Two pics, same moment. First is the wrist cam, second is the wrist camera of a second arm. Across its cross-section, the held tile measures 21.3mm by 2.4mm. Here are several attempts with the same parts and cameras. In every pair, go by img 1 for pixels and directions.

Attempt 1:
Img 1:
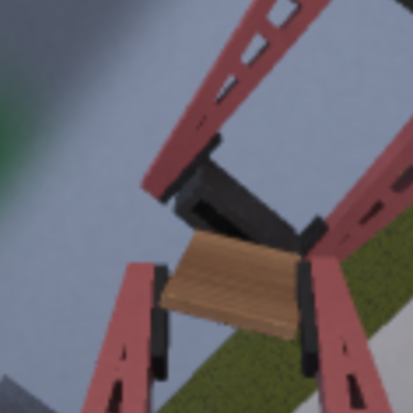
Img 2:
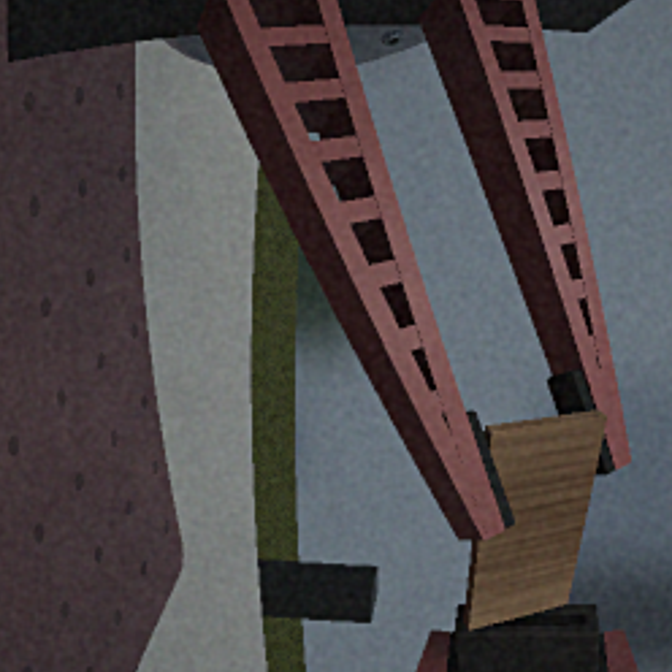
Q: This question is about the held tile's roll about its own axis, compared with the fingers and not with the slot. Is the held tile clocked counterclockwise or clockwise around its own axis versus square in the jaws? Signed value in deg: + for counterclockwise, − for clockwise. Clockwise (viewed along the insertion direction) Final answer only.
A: -15
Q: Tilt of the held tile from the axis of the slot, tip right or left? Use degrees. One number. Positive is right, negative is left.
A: +5
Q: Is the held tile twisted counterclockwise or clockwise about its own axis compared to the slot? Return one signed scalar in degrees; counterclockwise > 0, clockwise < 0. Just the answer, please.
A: +28
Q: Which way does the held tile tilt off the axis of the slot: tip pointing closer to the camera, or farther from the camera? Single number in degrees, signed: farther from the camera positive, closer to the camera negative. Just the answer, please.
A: +5
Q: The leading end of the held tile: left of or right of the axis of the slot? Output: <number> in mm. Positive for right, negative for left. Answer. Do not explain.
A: +1.5
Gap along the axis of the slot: 1.4 mm

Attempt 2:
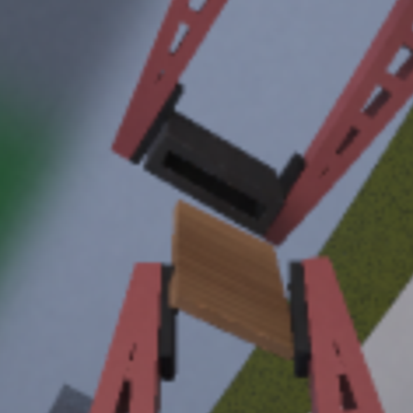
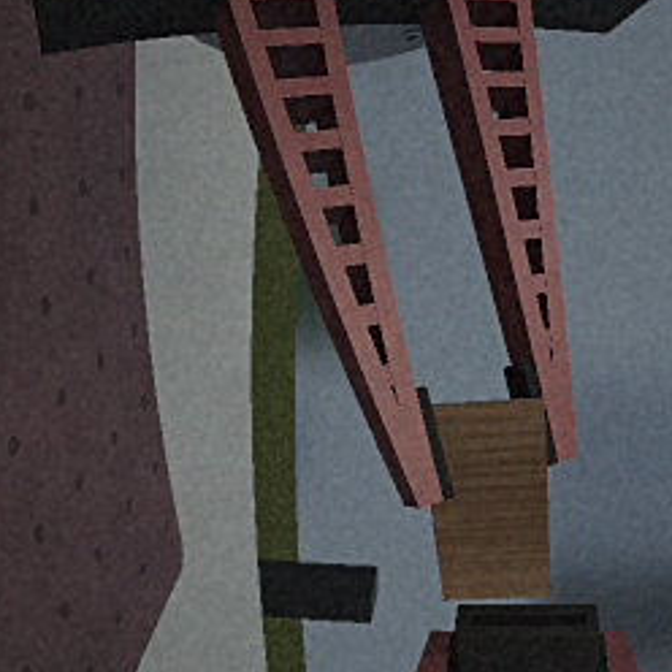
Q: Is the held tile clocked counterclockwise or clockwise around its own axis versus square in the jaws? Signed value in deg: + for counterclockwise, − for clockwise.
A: -31
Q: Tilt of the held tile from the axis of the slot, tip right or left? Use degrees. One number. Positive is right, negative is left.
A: -1
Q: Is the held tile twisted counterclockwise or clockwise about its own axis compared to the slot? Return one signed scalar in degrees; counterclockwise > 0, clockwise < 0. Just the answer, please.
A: +2
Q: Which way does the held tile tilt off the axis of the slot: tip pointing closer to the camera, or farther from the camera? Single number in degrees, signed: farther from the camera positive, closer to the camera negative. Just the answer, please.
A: -2
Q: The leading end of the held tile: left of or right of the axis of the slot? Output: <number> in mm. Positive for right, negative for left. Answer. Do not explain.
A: +1.7
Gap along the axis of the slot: 0.6 mm
